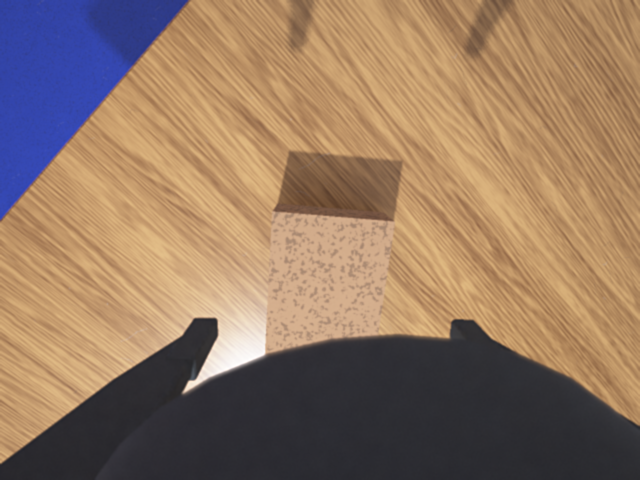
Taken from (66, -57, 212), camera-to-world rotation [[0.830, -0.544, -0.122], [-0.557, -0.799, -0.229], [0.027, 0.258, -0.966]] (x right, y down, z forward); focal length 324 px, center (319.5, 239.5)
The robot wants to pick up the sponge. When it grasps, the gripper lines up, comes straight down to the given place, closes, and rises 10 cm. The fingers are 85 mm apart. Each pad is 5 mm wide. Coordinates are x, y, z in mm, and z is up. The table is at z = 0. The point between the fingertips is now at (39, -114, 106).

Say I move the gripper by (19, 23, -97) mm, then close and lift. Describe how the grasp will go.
A finger catches its edge, and pushes it aside.

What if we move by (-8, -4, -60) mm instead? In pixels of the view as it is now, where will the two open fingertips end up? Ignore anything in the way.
(241, 283) and (395, 285)

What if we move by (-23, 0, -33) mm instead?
(198, 316) and (378, 317)

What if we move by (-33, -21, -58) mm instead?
(222, 331) and (373, 331)

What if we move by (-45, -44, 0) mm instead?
(199, 461) and (404, 459)

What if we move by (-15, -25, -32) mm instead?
(244, 345) and (419, 346)

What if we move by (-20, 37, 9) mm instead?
(87, 287) and (354, 290)

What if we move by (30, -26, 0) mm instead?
(326, 337) and (551, 338)

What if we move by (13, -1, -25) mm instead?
(258, 283) and (451, 285)
